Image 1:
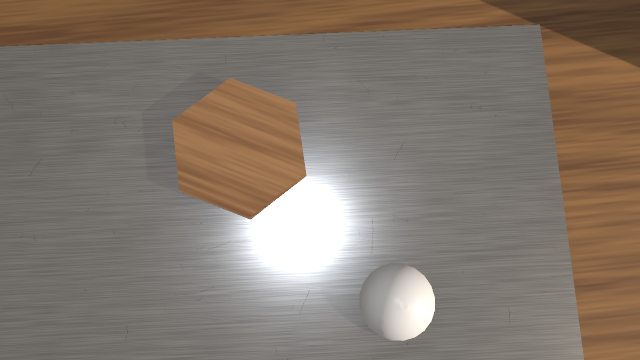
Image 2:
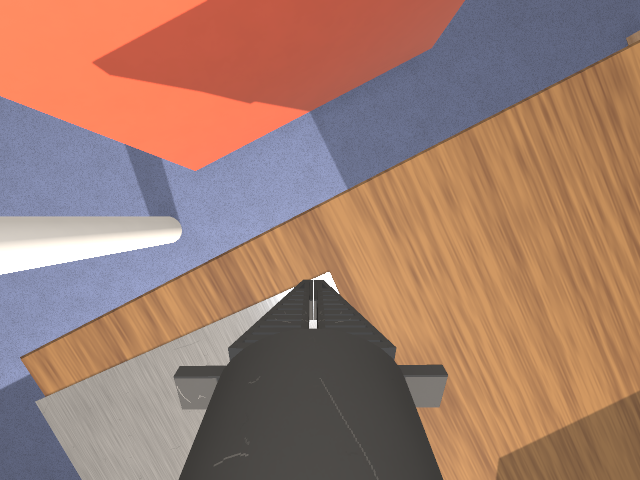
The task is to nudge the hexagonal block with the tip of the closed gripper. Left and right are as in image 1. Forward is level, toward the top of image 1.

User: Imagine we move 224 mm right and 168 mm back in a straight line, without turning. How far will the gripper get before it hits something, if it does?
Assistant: All the way
